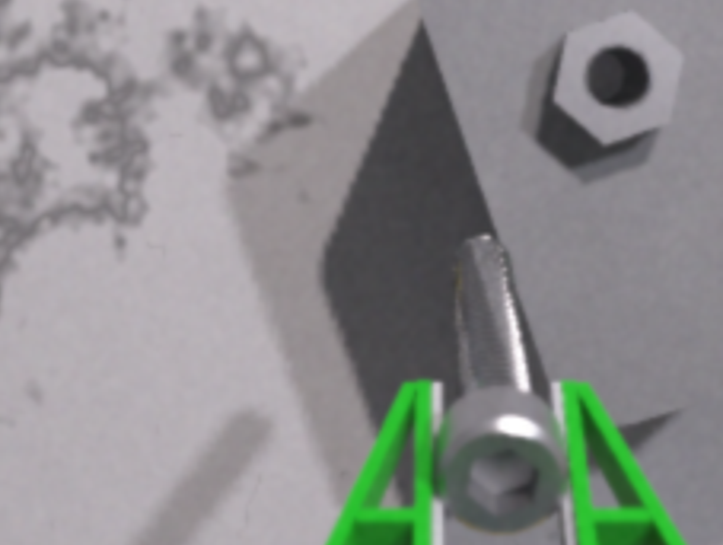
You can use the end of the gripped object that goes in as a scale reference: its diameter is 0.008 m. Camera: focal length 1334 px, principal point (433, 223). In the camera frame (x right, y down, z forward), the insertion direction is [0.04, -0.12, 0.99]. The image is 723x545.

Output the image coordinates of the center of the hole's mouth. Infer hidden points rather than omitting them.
(618, 77)
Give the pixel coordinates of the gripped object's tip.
(482, 263)
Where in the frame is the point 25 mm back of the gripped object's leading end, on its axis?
(489, 341)
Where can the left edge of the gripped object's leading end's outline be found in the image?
(453, 263)
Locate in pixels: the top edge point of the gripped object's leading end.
(482, 236)
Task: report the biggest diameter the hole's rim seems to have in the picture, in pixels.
63
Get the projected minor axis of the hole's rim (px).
62
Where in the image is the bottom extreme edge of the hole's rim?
(618, 109)
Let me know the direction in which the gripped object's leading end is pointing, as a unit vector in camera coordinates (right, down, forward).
[0.00, -0.33, 0.94]
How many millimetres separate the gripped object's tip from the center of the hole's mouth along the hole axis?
Unclear when looking along the axis: probably 0 to 7 mm. A look from the side would help.
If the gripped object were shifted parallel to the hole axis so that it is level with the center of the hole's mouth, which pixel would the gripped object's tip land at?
(482, 262)
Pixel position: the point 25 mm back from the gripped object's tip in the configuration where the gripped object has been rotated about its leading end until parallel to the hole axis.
(481, 295)
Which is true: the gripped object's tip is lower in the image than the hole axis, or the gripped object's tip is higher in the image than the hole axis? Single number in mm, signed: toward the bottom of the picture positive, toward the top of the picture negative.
24.5
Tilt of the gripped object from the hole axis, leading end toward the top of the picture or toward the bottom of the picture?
Up
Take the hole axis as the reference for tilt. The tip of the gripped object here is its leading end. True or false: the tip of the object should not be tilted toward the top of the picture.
True
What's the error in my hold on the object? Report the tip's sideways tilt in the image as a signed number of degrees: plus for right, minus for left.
-2.2°
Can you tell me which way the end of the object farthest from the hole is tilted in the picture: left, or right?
Right
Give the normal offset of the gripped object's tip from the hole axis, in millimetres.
30.3
